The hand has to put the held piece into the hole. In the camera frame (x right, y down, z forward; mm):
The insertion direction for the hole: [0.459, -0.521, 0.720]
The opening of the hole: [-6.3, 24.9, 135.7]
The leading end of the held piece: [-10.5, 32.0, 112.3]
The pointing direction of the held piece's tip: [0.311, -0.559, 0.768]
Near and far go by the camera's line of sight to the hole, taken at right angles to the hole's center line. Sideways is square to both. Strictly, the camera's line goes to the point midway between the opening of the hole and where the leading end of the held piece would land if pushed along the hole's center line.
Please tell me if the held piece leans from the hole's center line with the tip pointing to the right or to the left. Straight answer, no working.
Left

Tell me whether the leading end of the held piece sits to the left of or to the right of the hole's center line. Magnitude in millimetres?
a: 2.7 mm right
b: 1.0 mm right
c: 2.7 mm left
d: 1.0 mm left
a

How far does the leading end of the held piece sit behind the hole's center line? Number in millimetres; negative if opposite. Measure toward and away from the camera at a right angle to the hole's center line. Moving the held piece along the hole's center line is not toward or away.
-10.2
